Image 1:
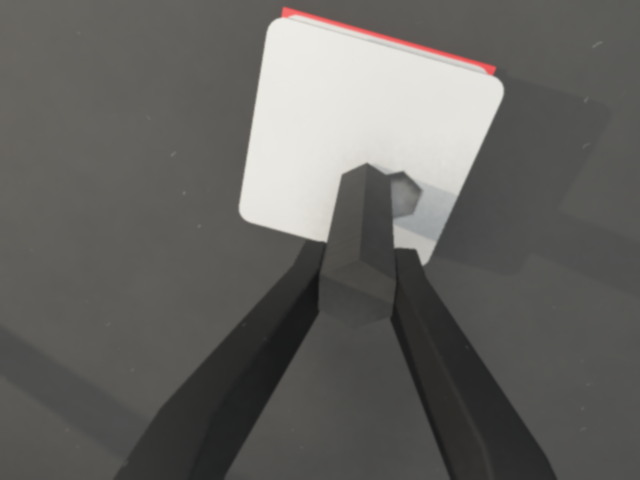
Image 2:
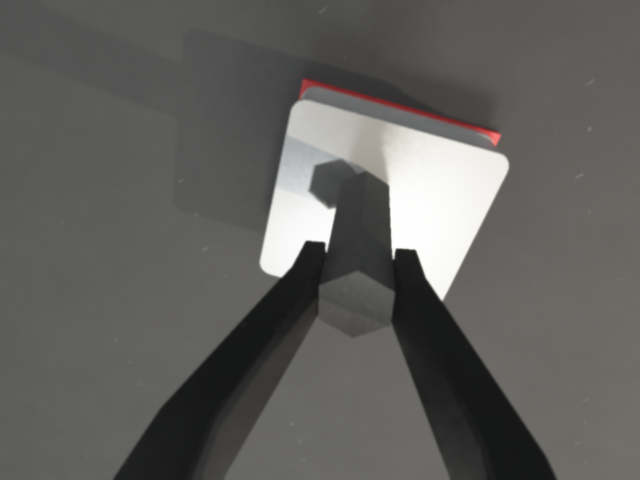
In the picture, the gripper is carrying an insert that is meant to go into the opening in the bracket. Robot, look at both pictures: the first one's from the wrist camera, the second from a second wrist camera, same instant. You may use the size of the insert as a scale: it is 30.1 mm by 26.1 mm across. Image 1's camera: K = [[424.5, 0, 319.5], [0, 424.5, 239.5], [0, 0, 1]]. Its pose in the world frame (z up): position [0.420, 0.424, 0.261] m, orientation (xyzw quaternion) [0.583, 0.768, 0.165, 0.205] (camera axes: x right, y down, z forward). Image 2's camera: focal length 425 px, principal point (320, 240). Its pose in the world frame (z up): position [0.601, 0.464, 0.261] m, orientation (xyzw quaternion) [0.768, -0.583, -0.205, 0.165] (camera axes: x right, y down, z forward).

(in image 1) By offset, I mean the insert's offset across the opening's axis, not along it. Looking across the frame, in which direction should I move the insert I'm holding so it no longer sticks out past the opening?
To the right.

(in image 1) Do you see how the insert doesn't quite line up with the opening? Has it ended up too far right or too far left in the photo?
It's ended up too far left.

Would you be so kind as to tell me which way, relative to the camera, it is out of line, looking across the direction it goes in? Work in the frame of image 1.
Toward the camera

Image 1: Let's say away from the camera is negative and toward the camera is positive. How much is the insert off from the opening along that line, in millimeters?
+6.0 mm

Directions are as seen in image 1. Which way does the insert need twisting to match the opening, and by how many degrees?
Clockwise, 12°

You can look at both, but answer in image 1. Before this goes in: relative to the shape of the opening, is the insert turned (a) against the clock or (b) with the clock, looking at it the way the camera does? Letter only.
a

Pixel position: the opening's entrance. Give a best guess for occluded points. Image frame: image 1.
(394, 197)

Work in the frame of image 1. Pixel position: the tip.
(364, 188)

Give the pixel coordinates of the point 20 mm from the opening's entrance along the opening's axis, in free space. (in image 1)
(395, 212)

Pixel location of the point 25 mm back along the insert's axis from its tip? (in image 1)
(363, 208)

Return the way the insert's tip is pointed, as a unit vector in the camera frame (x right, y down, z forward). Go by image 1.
[0.12, -0.49, 0.86]

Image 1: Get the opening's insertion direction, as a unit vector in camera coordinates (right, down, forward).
[0.12, -0.49, 0.86]

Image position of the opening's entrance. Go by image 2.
(335, 184)

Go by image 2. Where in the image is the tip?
(364, 196)

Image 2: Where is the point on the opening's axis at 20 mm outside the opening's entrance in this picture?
(331, 199)

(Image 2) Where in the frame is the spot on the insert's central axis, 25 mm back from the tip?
(362, 216)

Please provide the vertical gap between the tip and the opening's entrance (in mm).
2.4

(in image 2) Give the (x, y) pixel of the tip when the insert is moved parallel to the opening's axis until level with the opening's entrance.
(364, 194)

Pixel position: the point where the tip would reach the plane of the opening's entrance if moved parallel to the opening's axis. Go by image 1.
(365, 187)
